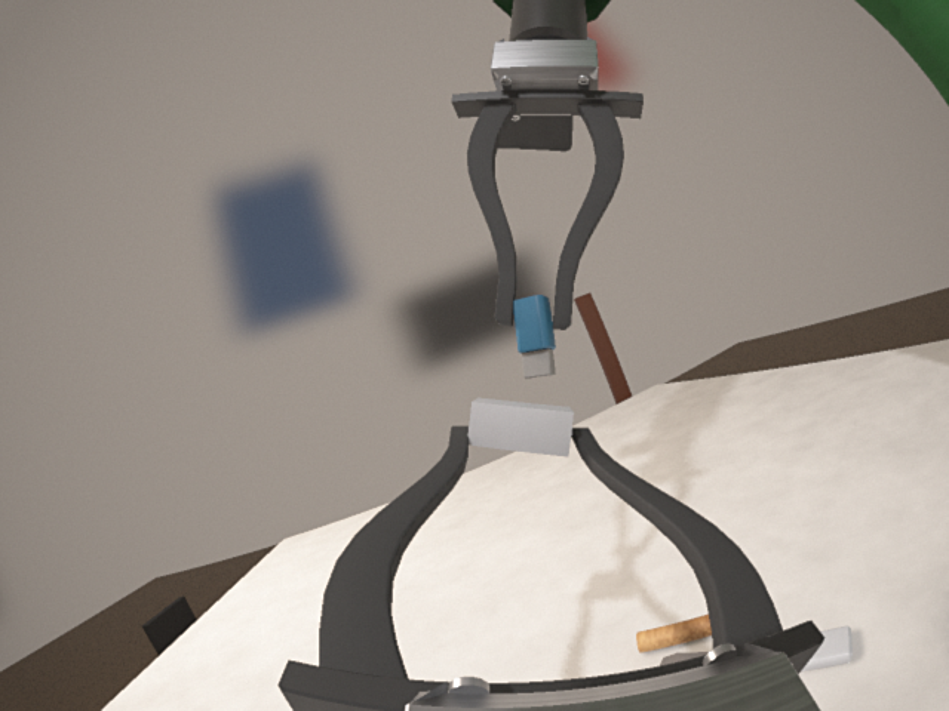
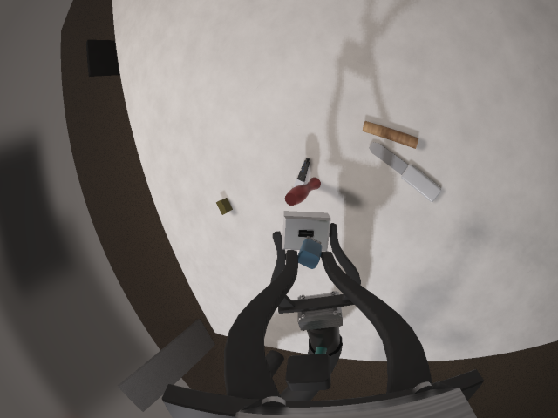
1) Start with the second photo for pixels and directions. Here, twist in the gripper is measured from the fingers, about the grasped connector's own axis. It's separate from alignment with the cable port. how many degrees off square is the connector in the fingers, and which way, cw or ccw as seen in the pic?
21° cw
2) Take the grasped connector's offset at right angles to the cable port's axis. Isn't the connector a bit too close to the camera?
No
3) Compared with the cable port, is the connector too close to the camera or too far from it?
Too far
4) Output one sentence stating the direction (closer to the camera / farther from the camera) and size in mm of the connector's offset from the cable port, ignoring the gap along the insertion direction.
The connector is 3.5 mm farther from the camera.
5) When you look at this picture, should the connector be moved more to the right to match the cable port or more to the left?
left
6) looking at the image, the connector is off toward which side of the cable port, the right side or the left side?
the right side
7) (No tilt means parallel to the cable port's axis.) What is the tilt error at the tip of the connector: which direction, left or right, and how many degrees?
Right, 11°
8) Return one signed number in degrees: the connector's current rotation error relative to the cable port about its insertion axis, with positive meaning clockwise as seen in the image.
21
